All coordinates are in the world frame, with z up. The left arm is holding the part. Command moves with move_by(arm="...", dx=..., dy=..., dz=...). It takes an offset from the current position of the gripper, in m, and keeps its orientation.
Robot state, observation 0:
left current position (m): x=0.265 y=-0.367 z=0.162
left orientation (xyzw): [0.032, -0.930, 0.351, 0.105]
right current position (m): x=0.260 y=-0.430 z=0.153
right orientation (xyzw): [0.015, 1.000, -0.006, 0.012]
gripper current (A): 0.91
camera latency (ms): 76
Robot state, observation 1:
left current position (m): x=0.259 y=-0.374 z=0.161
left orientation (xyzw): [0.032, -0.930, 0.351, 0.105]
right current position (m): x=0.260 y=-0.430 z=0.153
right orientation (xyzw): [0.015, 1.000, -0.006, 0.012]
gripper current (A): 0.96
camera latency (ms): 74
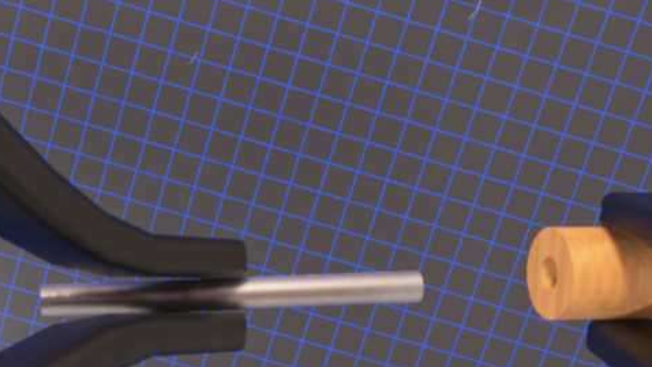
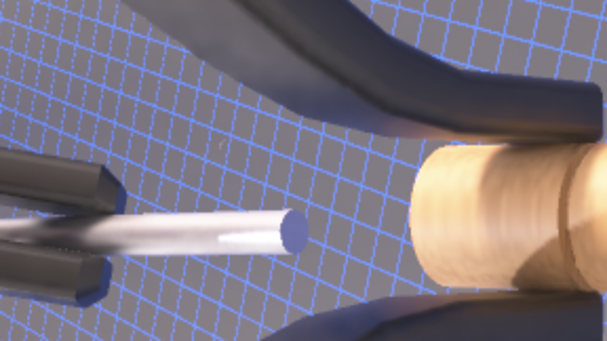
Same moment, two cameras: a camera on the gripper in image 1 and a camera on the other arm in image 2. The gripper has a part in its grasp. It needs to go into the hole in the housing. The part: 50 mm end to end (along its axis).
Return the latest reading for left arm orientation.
[0.032, -0.930, 0.351, 0.105]
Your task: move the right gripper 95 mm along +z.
move_by(arm="right", dx=0.000, dy=0.000, dz=0.095)
